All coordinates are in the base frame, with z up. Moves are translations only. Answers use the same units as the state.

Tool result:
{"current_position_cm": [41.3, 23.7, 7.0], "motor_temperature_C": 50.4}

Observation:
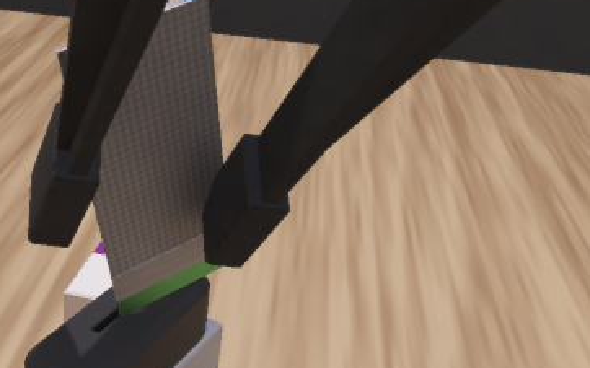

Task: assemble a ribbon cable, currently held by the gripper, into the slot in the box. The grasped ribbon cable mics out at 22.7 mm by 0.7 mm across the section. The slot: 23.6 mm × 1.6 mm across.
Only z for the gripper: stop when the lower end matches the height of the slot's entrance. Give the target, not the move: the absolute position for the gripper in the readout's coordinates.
[41.3, 23.7, 6.6]
